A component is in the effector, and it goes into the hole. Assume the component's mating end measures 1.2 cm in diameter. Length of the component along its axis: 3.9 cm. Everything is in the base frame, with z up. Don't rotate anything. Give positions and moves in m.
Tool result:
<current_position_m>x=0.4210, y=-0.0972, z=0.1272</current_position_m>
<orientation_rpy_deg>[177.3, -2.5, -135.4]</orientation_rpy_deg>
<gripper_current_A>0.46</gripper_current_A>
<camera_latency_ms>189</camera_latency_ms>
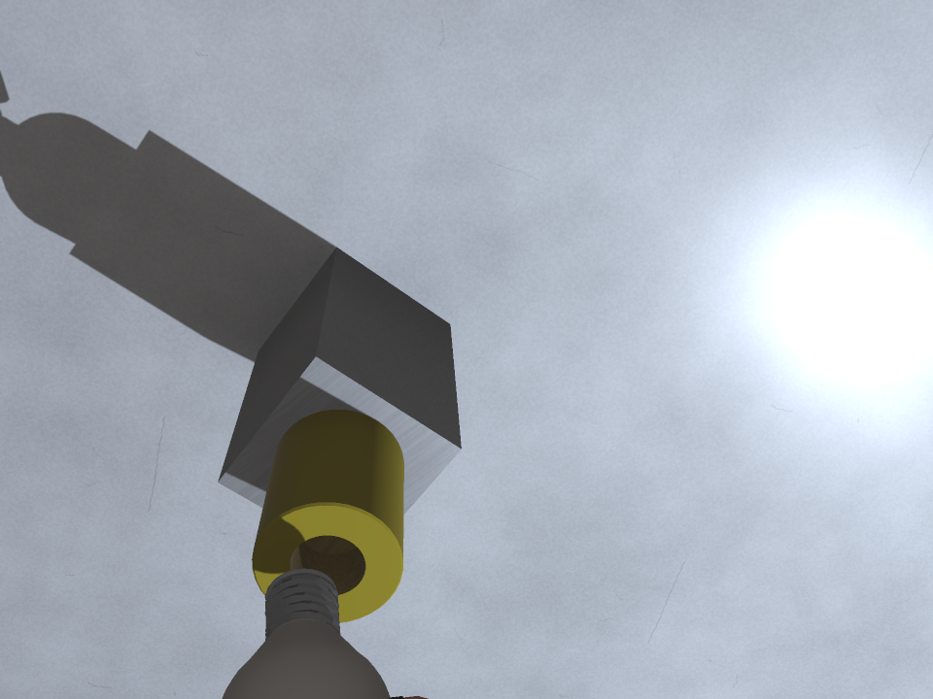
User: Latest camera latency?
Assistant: 189 ms
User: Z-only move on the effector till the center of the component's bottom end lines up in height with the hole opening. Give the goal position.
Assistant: x=0.4210, y=-0.0972, z=0.1192
